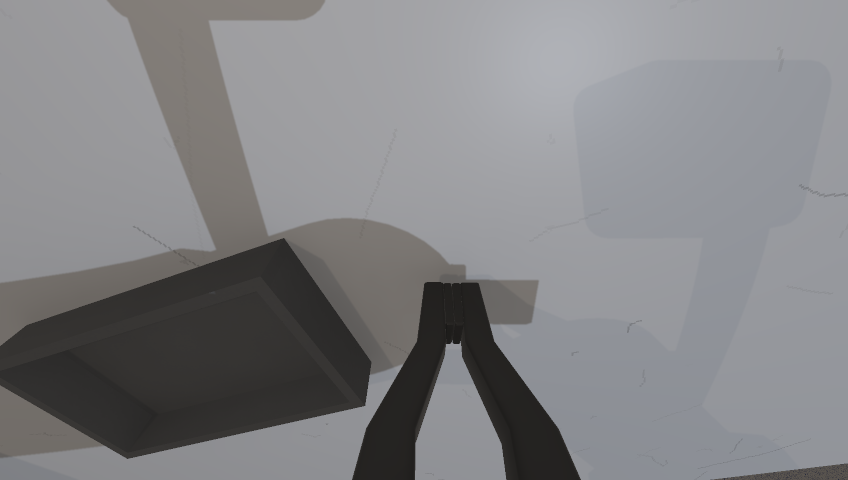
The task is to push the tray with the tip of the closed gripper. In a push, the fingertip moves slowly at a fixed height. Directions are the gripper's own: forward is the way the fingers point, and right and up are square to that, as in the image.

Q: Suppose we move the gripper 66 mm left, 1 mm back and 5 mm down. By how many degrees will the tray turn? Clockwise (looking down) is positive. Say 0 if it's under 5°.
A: -12
